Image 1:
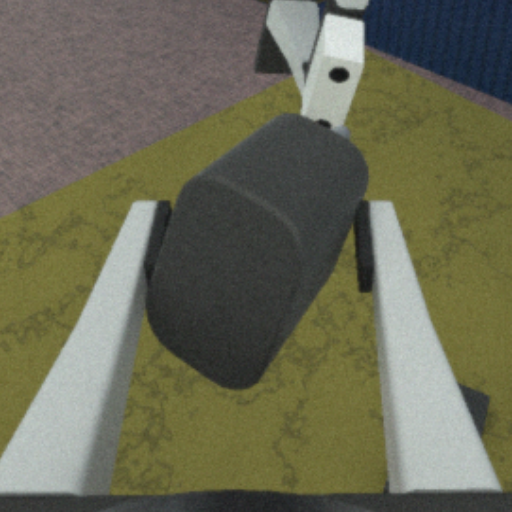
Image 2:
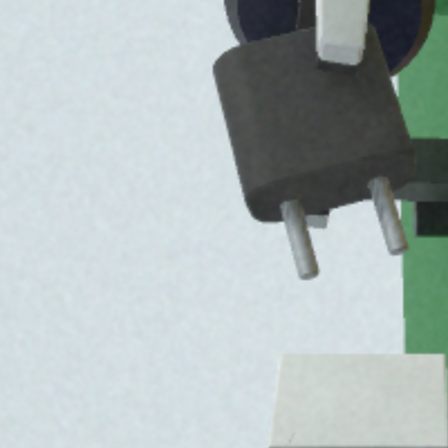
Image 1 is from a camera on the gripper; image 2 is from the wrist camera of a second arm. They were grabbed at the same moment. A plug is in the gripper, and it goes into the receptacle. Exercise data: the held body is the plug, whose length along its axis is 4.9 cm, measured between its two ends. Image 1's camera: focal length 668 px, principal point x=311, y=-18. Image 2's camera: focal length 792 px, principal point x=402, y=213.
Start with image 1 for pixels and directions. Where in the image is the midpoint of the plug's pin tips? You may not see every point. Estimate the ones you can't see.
x=328, y=168
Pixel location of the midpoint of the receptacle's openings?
x=330, y=101
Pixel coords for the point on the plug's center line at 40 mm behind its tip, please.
x=244, y=257
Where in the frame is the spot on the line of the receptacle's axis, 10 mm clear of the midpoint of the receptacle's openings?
x=329, y=128
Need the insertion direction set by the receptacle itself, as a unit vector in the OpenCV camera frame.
[0.05, -0.54, 0.84]
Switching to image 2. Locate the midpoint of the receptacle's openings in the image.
x=363, y=370
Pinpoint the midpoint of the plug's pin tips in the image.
x=355, y=265
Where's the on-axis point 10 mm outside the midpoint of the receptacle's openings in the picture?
x=365, y=325
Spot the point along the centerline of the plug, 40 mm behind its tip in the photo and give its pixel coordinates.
x=306, y=95
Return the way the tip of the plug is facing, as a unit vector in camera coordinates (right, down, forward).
[0.28, 0.91, -0.29]
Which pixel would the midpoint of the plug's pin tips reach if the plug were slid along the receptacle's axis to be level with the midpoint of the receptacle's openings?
x=349, y=369
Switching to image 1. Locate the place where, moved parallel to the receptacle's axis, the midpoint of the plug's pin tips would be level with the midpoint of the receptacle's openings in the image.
x=331, y=94
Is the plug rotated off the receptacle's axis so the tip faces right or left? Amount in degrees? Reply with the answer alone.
Right, 21 degrees
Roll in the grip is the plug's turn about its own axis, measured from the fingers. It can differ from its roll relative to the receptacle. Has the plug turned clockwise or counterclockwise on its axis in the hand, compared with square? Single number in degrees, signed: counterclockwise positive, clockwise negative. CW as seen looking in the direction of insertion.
-20
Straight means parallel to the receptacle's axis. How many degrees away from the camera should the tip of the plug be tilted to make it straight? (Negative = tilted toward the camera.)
-23°
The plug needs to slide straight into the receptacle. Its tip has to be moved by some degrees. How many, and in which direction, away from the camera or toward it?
23 degrees, toward the camera.
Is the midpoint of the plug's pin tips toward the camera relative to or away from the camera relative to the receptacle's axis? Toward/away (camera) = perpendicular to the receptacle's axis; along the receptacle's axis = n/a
Toward
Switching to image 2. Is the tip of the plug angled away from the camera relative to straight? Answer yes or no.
yes
